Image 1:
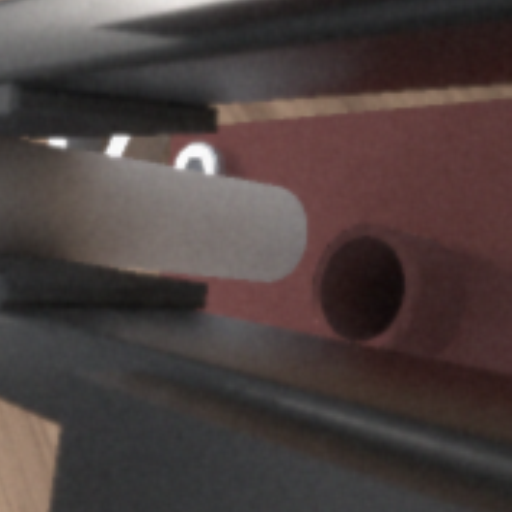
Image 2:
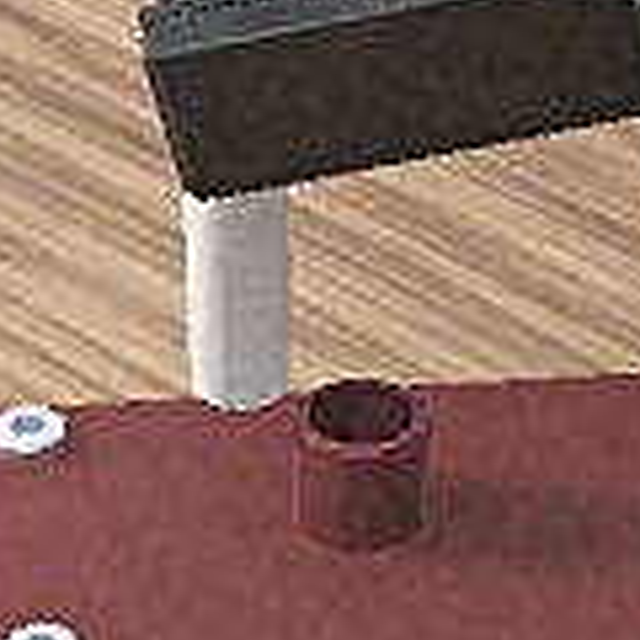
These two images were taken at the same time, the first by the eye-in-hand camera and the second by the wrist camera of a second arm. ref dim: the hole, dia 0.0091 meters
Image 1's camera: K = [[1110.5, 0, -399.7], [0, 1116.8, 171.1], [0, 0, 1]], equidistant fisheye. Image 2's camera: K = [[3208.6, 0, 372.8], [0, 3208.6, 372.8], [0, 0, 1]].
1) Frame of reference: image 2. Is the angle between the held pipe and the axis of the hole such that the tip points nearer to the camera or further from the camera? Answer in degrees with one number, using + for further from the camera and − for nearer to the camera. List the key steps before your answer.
If it were straight, the held pipe would be seen about 54° from end-on
It's seen about 51° from end-on
Its rear end leans 54 - 51 = 3° nearer to the camera, so its tip points further from the camera
Answer: 3
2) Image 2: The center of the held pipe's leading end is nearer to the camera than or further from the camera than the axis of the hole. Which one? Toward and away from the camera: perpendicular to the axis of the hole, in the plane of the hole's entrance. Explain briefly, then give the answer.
Image 2: tip at (241, 377), hole at (361, 414)
Image 1: tip at (270, 234), hole at (361, 288)
Let g be the gap along the axis, d the offset away from image 2's camera, and s the offset to the right in image 2
s ≈ -10.4 mm
In image 2 it looks 3.0 mm out along the axis: 0.81 g + 0.59 d + 0.01 s = 3.0
In image 1 it looks -3.1 mm across the axis (down is positive): -1.0 d - 0.04 s = -3.1
Solving: g = 1.3 mm, d = 3.5 mm
Answer: further
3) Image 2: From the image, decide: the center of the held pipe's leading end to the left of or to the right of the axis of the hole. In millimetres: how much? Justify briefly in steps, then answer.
Tip at (241, 377), hole at (361, 414)
Gap along the axis ≈ 1.3 mm
Pushed straight in, it lands at (241, 389)
Its miss has a component of 119.8 px to the left
Scale that way ≈ 11.51 px/mm
Offset = 119.8 / 11.51 = 10.4 mm
Answer: left, 10.4 mm
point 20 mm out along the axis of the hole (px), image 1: (233, 260)
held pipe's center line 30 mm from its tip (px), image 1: (39, 201)
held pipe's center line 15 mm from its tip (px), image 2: (237, 239)
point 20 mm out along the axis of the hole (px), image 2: (364, 219)
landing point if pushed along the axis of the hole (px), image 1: (278, 236)
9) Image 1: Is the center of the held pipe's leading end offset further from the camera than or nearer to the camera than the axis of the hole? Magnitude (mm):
further, 10.6 mm
